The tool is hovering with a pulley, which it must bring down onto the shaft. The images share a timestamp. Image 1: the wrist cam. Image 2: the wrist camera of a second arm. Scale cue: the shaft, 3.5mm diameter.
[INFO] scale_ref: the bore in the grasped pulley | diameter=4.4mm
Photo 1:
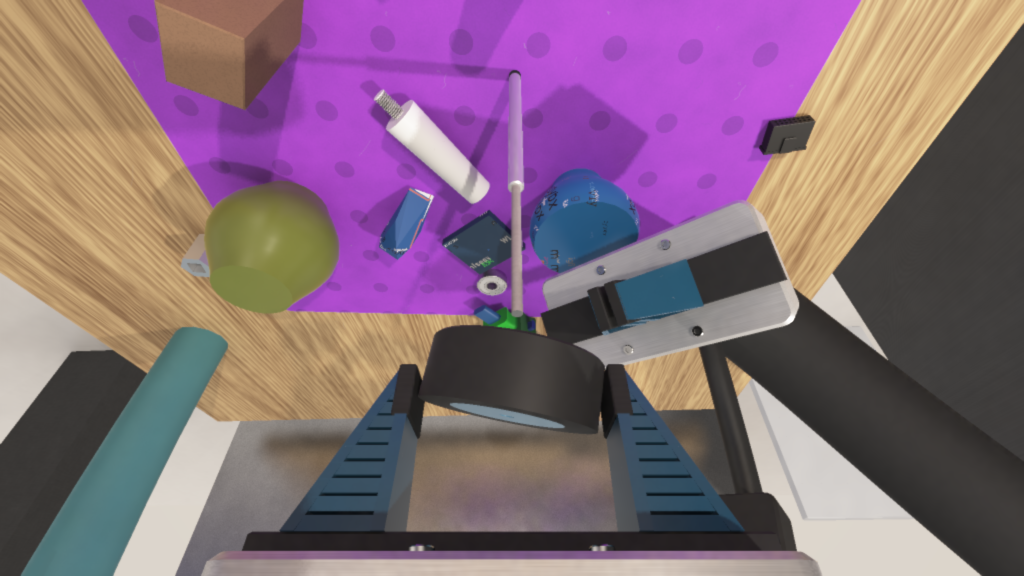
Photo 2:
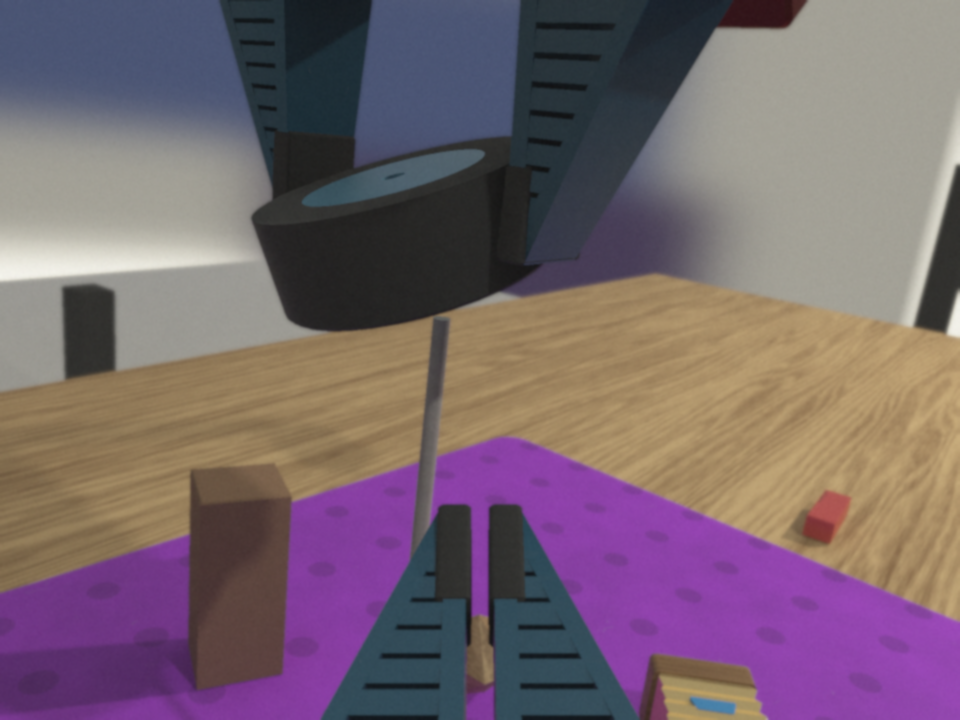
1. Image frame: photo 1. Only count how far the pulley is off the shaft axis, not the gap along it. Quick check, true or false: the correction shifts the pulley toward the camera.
True
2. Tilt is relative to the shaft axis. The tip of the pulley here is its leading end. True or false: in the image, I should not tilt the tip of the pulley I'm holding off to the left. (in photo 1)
False
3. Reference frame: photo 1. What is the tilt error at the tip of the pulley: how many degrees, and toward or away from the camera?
18° toward the camera
